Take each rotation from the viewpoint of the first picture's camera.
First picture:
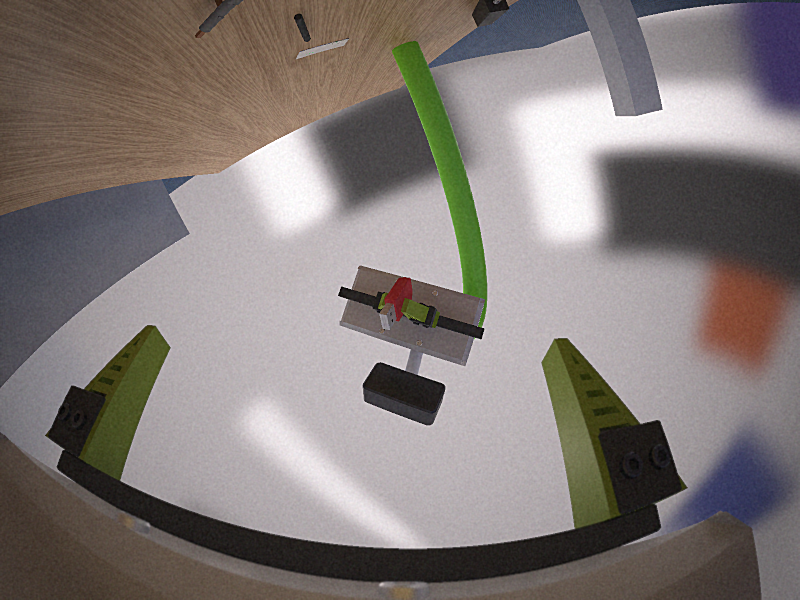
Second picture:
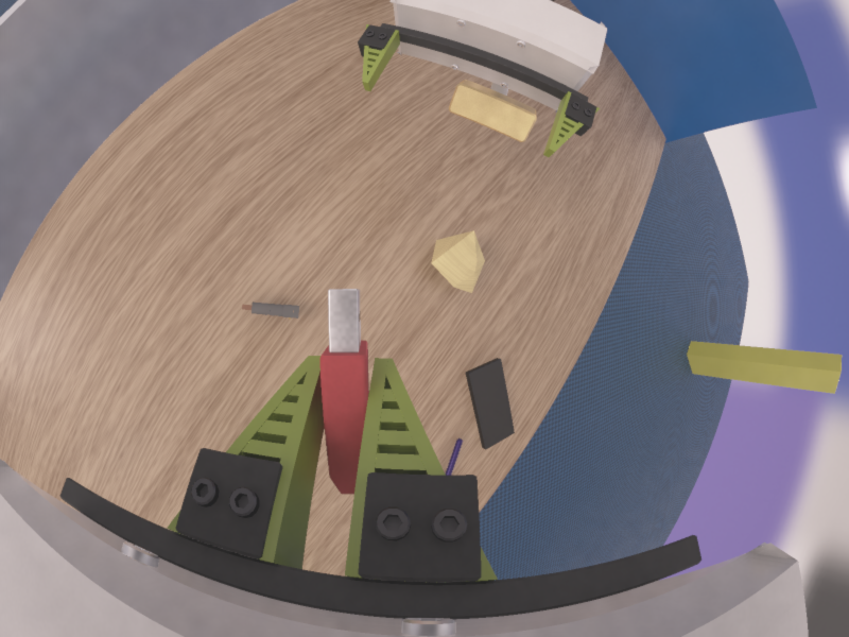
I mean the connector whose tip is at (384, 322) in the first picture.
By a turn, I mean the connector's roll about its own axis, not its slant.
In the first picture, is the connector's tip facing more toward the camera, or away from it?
Toward

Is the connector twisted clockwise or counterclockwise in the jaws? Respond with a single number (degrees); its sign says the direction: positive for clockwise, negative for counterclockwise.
-10.0
